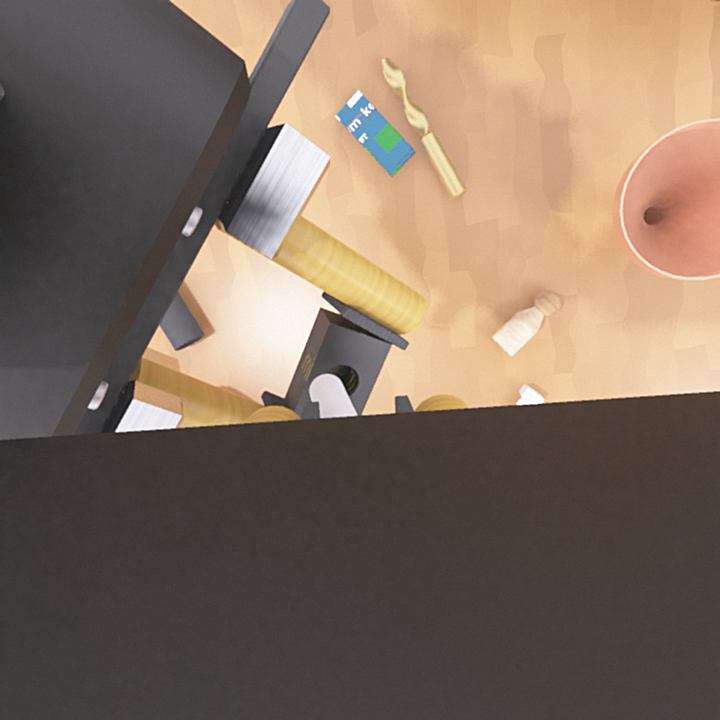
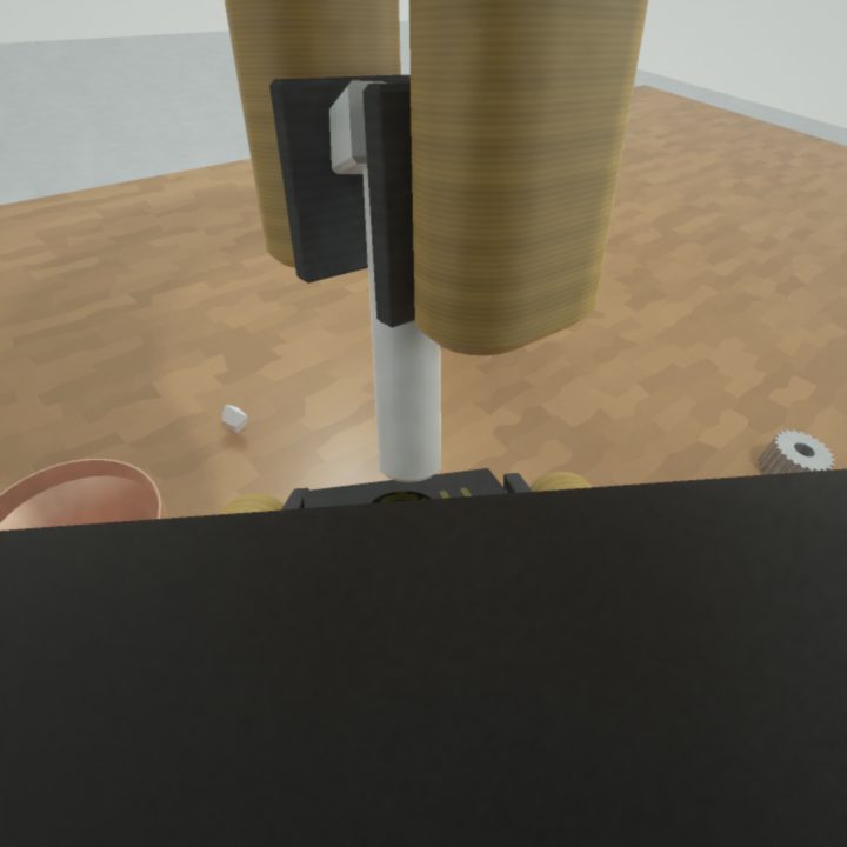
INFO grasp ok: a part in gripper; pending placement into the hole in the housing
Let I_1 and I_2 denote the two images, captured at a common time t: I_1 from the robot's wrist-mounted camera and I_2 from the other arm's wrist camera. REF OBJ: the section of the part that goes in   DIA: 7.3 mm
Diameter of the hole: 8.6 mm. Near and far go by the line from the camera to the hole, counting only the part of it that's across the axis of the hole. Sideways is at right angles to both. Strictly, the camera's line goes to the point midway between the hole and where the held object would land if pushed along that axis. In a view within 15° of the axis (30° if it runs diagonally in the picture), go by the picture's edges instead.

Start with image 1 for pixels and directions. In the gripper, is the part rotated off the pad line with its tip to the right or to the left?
Left

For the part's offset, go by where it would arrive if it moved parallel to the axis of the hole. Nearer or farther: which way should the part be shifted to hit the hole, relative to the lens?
Farther
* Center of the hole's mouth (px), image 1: (341, 381)
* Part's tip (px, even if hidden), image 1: (325, 388)
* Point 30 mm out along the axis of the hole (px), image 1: (372, 444)
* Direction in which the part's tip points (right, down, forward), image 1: [-0.22, -0.33, 0.92]
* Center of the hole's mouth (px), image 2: (402, 506)
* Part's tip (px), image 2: (410, 470)
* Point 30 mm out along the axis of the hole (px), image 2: (392, 267)
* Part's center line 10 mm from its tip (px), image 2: (407, 388)
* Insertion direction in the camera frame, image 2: [0.02, 0.94, 0.34]
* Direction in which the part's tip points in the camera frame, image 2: [0.02, 0.94, 0.34]
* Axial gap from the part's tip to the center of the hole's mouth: 7 mm
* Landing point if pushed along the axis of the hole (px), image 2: (412, 525)
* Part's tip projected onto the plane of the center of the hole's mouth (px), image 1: (321, 376)

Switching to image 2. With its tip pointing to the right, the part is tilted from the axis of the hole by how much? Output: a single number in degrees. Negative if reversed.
0

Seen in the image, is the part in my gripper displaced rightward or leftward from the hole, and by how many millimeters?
Rightward, 1 mm

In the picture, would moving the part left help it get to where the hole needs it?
Yes
